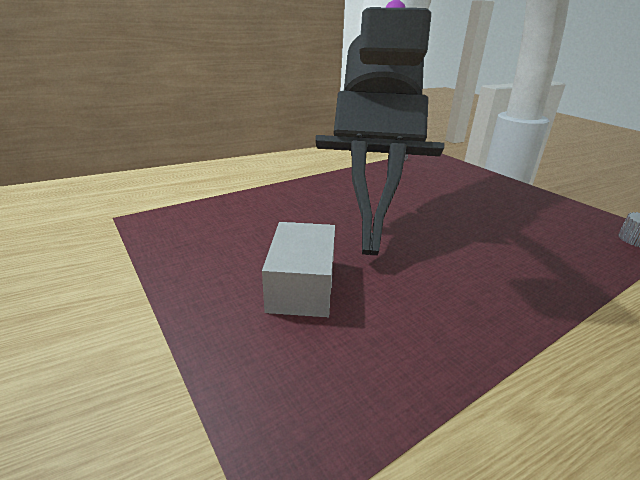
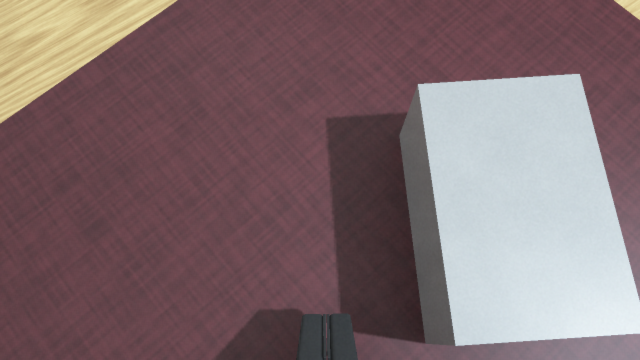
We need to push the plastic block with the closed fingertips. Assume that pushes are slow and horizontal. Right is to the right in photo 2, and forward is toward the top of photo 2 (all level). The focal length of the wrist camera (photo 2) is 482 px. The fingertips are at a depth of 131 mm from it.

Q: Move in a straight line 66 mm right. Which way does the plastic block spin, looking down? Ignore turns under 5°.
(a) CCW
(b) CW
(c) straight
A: a
